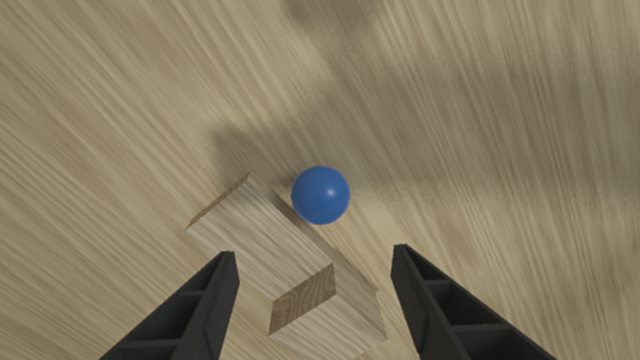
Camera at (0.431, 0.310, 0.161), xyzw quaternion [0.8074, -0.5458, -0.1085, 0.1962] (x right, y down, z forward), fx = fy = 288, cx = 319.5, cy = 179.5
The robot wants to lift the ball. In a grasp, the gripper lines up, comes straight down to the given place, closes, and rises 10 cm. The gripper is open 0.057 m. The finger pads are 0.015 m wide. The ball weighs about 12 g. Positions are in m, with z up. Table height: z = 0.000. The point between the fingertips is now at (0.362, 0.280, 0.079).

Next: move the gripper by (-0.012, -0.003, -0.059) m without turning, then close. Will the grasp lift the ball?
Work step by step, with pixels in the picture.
Open fingertips: (260, 210) and (359, 206)
Their height above the table: 0.019 m
Way in: clear.
The fingers overlap it by 0.014 m from their tips.
Width at the pads: 0.033 m
Once gripped, the pads press on it about 10° from head-on.
Weight: about 12 g
Center of mass: (320, 195), 0.007 m horizontally from the middle of where it's gripped
The pads can hold that.
Answer: Yes.

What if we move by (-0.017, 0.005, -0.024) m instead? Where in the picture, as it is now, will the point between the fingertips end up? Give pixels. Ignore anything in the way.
(289, 251)

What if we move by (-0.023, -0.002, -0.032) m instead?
(301, 252)
